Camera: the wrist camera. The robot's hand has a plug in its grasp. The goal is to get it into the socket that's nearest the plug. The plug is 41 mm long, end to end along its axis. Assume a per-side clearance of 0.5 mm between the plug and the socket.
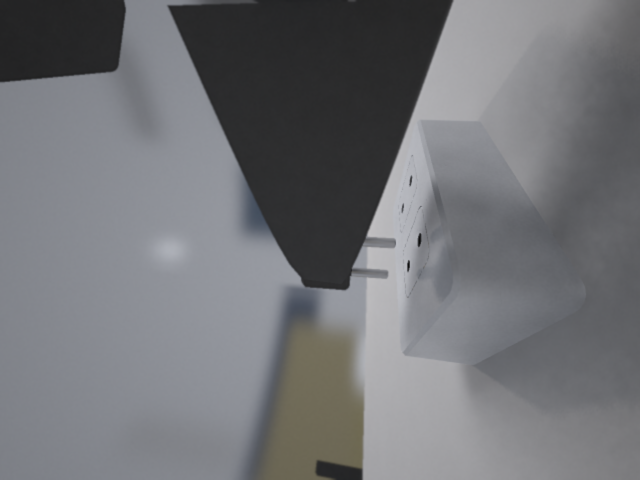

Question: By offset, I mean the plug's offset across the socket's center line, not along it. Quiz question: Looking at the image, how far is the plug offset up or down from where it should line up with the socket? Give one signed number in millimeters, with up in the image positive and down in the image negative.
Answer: -4 mm

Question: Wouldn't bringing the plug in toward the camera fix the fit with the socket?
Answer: No

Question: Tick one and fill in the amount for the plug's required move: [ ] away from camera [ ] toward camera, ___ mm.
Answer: Away from camera, 3 mm

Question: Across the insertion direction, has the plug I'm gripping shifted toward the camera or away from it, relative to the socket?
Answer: It has shifted toward the camera.

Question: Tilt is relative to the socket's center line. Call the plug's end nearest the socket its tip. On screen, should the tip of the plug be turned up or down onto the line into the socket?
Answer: down

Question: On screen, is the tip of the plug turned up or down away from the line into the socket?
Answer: up
